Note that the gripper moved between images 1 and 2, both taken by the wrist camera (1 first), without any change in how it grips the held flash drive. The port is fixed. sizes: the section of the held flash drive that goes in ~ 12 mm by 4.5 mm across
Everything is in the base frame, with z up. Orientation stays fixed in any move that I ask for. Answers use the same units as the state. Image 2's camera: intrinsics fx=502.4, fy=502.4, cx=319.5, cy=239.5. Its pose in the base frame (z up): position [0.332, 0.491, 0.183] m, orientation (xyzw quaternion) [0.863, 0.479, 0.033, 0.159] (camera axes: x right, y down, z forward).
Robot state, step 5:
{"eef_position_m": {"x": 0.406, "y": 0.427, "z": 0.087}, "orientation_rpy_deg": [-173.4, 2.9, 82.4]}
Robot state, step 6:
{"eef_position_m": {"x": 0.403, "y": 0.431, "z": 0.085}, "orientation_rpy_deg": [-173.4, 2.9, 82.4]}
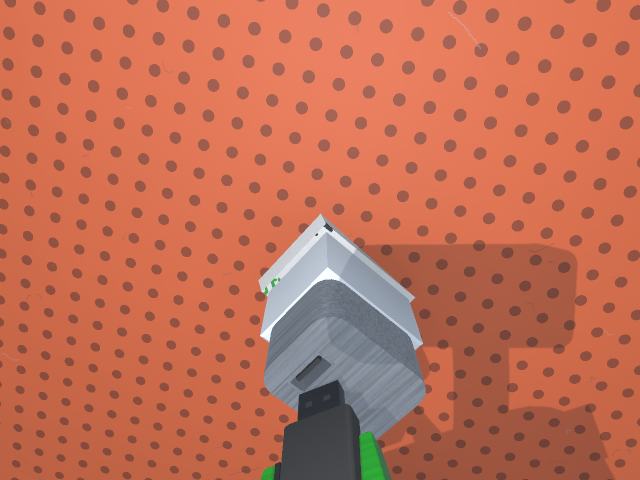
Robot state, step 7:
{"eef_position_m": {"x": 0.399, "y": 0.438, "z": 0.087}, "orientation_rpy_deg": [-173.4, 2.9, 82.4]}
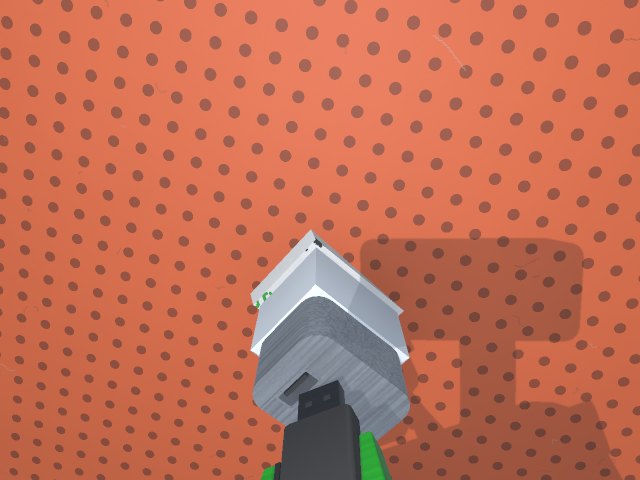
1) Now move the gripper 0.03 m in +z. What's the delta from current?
{"x": 0.000, "y": 0.000, "z": 0.030}

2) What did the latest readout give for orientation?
[-173.4, 2.9, 82.4]

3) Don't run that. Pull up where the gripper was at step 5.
{"x": 0.406, "y": 0.427, "z": 0.087}
